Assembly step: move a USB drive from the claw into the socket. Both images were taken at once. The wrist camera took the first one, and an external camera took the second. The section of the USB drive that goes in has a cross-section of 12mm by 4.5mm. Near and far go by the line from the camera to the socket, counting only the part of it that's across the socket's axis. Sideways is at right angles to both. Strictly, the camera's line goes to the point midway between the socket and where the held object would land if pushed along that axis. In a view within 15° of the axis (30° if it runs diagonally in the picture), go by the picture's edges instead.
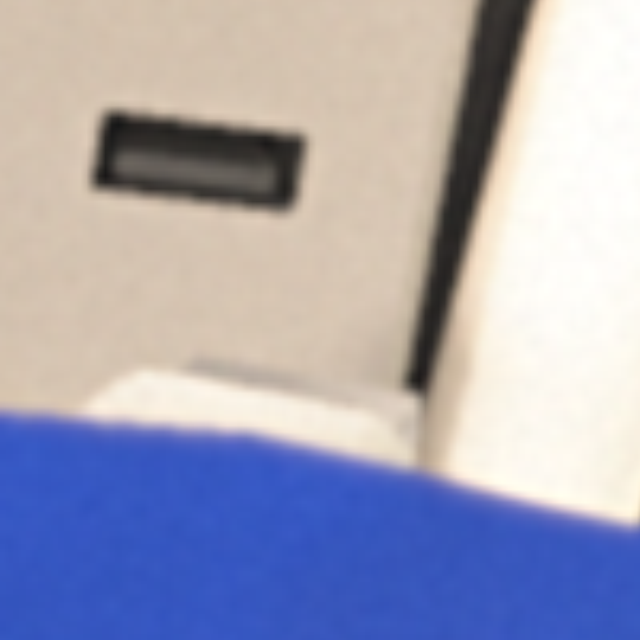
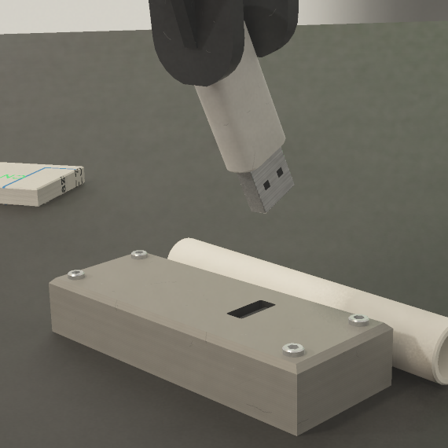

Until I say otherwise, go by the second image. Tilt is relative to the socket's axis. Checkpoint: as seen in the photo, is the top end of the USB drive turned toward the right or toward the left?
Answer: left

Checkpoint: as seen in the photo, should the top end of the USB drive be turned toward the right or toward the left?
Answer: right

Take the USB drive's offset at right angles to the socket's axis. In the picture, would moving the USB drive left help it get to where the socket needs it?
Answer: Yes

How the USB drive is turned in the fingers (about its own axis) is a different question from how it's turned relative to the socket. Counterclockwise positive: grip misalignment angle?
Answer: -8°

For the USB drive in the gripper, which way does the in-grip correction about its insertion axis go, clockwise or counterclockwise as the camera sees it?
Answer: counterclockwise

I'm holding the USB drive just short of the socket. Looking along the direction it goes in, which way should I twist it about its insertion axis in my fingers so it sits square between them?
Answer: Counterclockwise

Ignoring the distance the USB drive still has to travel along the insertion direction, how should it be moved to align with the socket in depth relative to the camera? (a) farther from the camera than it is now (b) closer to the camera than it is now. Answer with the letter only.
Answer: a

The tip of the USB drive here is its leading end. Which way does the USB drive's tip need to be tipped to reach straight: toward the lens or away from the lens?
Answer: Toward the lens, by 15°.

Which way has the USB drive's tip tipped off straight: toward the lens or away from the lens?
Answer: Away from the lens, by 15°.
